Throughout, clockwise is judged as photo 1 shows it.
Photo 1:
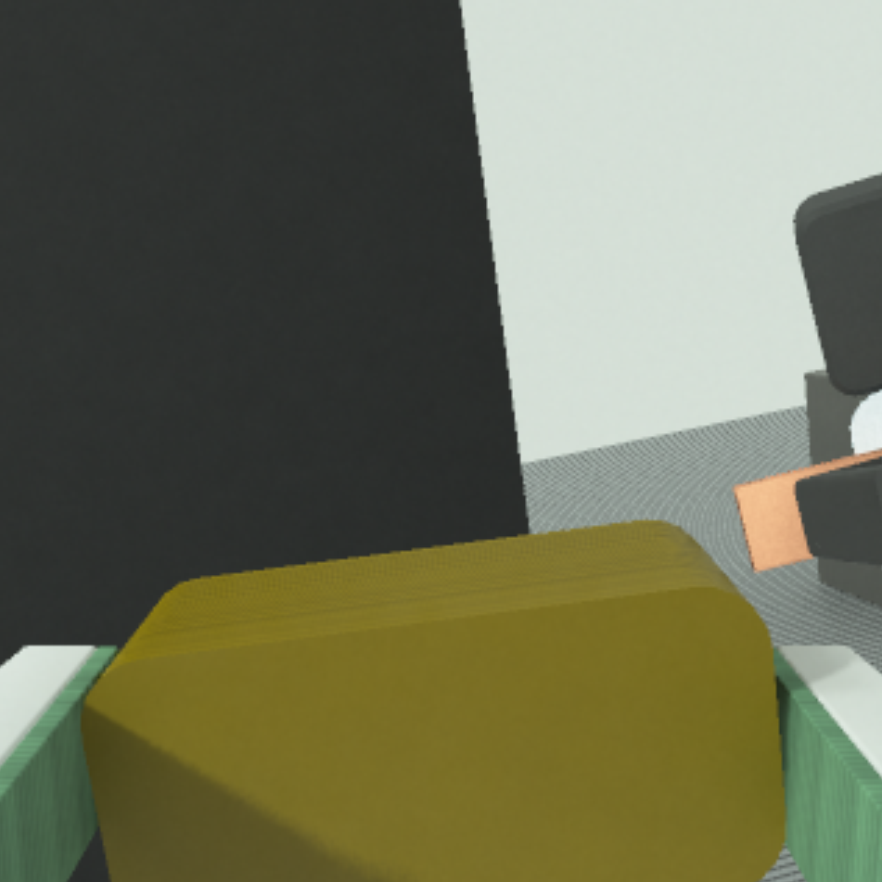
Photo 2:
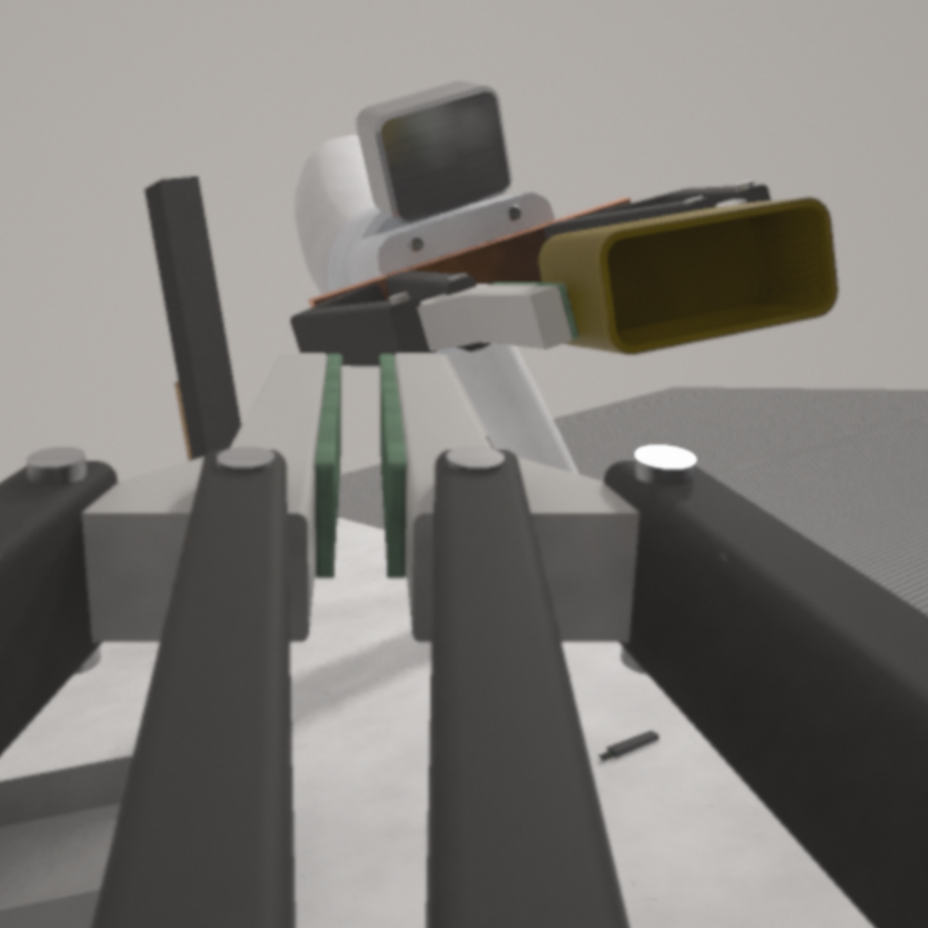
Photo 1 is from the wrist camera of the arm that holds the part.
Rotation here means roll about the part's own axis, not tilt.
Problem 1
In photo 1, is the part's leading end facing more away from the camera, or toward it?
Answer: Away
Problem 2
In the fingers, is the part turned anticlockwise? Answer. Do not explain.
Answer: Yes
